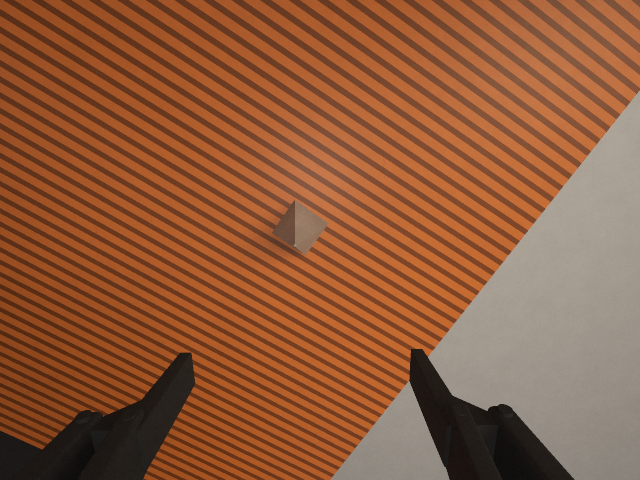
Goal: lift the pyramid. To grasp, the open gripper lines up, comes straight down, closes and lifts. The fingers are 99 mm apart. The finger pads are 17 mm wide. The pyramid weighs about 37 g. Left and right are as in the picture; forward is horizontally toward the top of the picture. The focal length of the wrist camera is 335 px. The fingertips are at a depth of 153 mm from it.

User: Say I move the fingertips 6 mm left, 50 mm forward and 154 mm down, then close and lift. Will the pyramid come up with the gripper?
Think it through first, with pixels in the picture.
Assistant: Open fingertips: (246, 208) and (360, 206)
Their height above the table: 44 mm
Way in: clear.
Between the pads: nothing. They close 8 mm to the side of it.
Answer: No.

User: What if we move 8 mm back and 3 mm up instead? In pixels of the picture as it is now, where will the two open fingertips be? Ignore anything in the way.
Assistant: (193, 387) and (410, 384)

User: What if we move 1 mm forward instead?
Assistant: (193, 367) and (410, 364)

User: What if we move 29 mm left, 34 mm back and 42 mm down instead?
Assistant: (177, 375) and (340, 372)

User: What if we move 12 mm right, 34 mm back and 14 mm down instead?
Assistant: (231, 409) and (421, 406)

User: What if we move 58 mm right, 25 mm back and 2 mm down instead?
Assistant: (319, 410) and (525, 407)

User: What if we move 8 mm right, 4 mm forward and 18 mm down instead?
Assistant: (222, 339) and (417, 336)

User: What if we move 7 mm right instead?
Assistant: (208, 368) and (424, 365)
